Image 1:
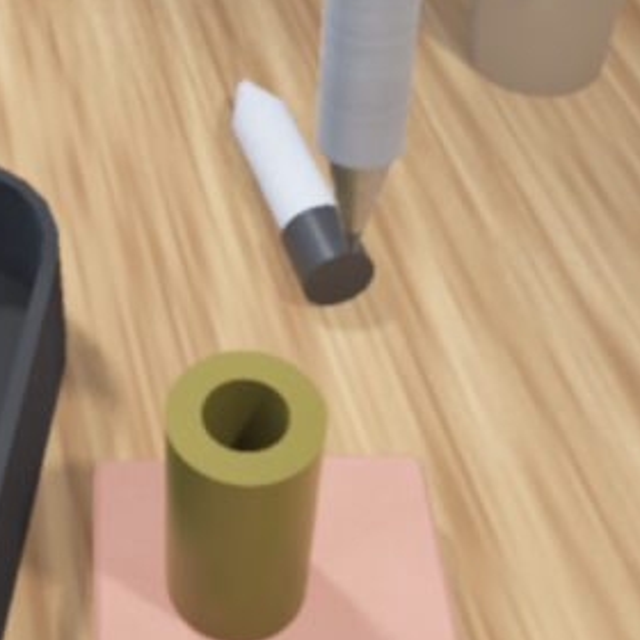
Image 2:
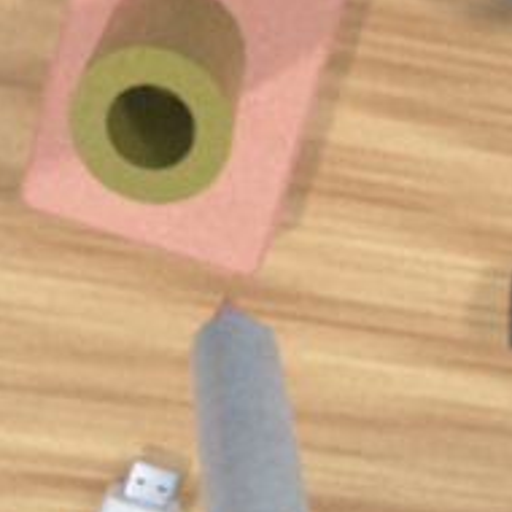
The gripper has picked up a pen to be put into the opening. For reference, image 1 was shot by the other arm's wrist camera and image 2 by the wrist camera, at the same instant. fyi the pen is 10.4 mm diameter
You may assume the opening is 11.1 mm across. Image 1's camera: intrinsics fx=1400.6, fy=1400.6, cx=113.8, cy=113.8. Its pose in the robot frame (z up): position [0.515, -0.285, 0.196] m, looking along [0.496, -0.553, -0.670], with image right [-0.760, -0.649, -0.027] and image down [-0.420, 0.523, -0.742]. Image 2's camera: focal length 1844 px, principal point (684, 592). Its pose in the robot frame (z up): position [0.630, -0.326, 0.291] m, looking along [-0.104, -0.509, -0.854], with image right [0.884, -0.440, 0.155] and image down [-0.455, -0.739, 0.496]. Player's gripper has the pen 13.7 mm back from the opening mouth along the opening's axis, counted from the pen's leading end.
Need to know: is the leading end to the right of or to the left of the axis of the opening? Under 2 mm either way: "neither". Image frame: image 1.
right

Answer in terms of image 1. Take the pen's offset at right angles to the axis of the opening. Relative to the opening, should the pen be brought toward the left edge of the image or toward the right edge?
It should be brought toward the left edge.

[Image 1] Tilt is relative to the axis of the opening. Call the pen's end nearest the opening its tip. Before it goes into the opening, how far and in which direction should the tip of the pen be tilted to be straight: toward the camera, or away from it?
6° away from the camera

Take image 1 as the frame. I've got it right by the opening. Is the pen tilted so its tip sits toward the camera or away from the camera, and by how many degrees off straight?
Tip toward the camera, 6°

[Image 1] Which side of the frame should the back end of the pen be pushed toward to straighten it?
Right

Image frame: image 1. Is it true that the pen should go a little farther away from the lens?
No
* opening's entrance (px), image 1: (245, 415)
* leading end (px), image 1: (351, 250)
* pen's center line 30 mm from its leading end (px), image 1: (367, 49)
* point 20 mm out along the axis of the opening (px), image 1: (252, 310)
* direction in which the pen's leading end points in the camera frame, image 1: [0.04, 0.81, 0.59]
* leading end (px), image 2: (227, 298)
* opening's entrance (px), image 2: (151, 127)
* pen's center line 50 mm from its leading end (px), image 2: (252, 482)
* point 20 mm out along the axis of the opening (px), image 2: (135, 175)
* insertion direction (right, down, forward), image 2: [-0.16, -0.50, 0.85]
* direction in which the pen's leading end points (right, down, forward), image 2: [-0.25, -0.51, 0.82]
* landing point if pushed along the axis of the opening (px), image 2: (233, 261)
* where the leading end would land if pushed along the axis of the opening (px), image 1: (342, 321)

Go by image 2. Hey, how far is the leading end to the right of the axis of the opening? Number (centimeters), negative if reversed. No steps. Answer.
1.4

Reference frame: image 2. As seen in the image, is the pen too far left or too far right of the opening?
Too far right
